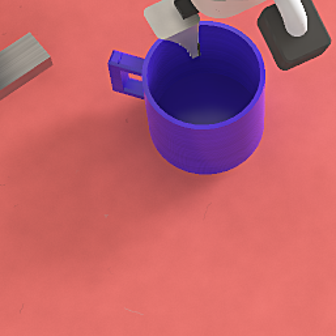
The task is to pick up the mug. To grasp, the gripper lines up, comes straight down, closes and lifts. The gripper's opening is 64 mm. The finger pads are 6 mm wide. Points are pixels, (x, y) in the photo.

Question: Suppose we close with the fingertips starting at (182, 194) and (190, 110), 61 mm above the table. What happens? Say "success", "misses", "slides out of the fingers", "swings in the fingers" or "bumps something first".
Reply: success
